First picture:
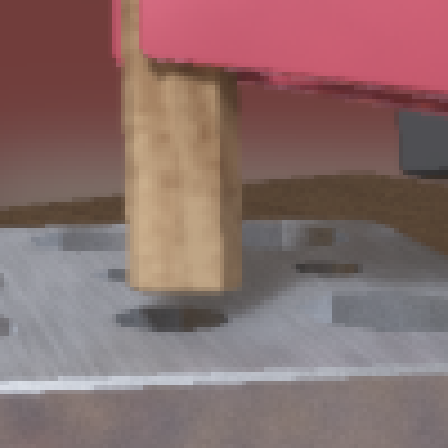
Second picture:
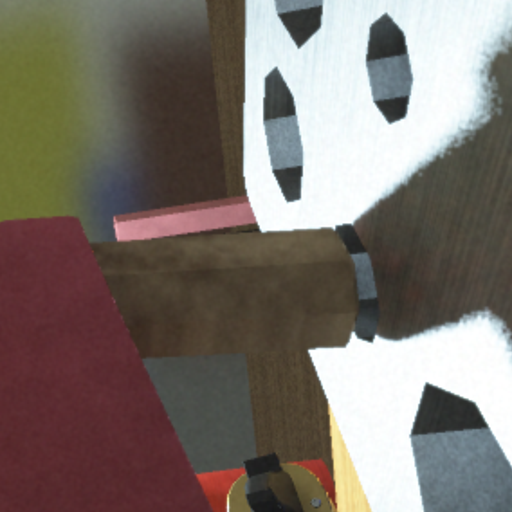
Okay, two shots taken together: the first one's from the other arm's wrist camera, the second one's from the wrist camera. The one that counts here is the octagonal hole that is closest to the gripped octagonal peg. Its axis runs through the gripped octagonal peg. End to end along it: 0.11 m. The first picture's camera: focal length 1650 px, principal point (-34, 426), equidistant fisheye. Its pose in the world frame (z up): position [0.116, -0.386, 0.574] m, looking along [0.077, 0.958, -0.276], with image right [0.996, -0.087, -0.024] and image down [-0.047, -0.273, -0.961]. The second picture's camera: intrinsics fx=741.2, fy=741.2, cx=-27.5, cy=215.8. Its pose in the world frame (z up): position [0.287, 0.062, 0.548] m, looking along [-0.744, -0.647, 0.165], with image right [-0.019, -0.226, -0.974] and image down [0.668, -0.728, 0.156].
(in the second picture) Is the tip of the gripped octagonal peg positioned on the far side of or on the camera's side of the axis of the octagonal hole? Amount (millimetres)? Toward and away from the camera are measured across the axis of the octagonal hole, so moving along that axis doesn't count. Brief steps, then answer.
The second picture: tip at (335, 286), octagonal hole at (353, 282)
The first picture: tip at (185, 290), octagonal hole at (171, 318)
Let g be the gap along the axis, d the offset away from the second picture's camera, and s the offset downward in the second picture
s ≈ 0.3 mm
In the second picture it looks 3.3 mm out along the axis: 0.96 g + 0.29 d = 3.3
In the first picture it looks 6.0 mm out along the axis: 0.98 g - 0.19 d - 0.1 s = 6.0
Solving: g = 5.1 mm, d = -5.5 mm
Answer: camera's side, 5.5 mm
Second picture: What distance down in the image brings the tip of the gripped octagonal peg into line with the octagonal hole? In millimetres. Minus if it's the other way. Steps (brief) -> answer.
Tip at (335, 286), octagonal hole at (353, 282)
Gap along the axis ≈ 5.1 mm
Pushed straight in, it lands at (363, 282)
Its miss has a component of 1.8 px down in the image
Scale that way ≈ 5.24 px/mm
Offset = 1.8 / 5.24 = 0.3 mm
Answer: -0.3
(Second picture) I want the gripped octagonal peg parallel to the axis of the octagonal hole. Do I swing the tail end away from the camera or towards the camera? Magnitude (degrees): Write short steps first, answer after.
If it were straight, the gripped octagonal peg would be seen about 75° from end-on
It's seen about 69° from end-on
Its tail end leans 75 - 69 = 6° towards the camera, so its tip points away from the camera
Answer: away, 6°
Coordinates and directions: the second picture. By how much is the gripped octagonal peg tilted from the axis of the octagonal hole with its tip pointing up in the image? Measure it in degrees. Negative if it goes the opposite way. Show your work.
Tip at (335, 286)
30 mm back along its center line: (175, 296)
If it were straight, that would be at (175, 307)
The difference has a component of 11.5 px up in the image
At about 5.15 px/mm, that's 11.5 / 5.15 = 2.2 mm
Its tail end leans asin(2.2 / 30) = 4° that way, so its tip points down in the image
Answer: -4
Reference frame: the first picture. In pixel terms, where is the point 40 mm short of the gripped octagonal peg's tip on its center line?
(180, 98)
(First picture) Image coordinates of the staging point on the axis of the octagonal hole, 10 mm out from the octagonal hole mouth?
(171, 271)
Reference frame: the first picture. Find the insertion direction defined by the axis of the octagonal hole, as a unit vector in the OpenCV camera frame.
[0.02, 0.96, 0.28]
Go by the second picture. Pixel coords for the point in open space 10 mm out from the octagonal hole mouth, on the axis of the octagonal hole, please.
(300, 289)
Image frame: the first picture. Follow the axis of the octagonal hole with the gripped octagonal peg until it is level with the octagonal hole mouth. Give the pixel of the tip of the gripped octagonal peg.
(185, 313)
